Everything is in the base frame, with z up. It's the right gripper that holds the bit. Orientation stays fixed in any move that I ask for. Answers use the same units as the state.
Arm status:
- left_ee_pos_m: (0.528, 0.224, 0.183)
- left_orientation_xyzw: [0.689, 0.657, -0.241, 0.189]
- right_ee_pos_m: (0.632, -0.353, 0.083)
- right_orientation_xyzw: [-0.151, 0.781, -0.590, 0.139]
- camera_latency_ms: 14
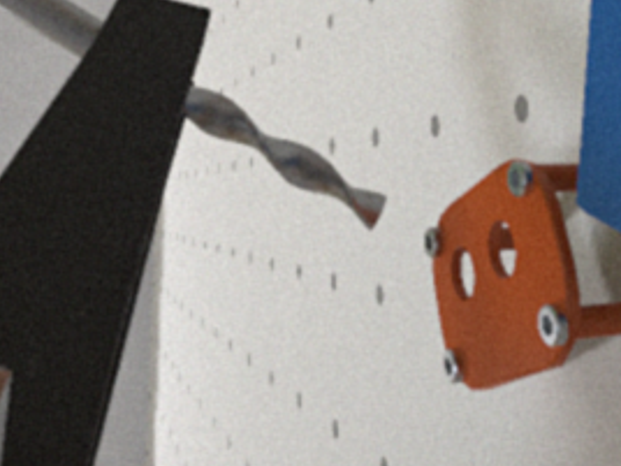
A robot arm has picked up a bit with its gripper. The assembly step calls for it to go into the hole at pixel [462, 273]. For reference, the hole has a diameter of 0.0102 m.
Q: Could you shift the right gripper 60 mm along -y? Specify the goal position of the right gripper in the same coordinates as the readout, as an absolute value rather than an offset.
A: (0.632, -0.413, 0.083)
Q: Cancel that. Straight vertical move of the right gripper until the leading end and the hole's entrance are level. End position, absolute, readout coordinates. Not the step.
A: (0.632, -0.353, 0.068)
